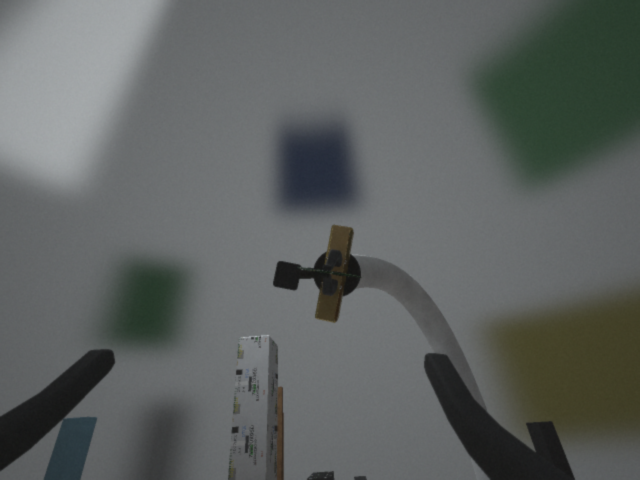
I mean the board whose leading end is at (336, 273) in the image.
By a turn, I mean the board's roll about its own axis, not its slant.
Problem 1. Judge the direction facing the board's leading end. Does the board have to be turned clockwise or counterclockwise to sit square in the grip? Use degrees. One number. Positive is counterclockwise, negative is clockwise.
-2.1

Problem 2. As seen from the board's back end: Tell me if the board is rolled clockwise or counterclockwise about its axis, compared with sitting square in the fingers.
clockwise

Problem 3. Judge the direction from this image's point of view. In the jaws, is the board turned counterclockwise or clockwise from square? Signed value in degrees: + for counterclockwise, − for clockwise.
2.1
